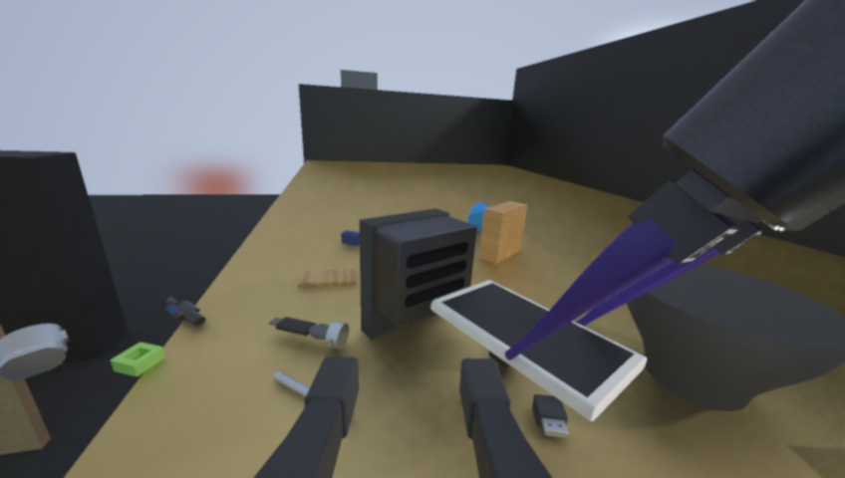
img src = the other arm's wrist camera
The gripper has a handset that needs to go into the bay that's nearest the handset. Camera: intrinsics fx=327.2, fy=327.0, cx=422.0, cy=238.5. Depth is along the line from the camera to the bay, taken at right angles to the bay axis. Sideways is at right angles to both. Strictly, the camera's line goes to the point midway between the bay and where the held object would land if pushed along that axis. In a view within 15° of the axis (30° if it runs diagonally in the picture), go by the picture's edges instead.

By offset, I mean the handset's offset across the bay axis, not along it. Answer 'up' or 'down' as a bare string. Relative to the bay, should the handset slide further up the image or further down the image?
up

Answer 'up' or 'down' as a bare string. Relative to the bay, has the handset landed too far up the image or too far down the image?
down

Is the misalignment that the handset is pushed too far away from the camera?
Yes

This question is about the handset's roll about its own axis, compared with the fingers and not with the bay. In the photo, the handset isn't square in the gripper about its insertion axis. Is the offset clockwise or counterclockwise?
Counterclockwise
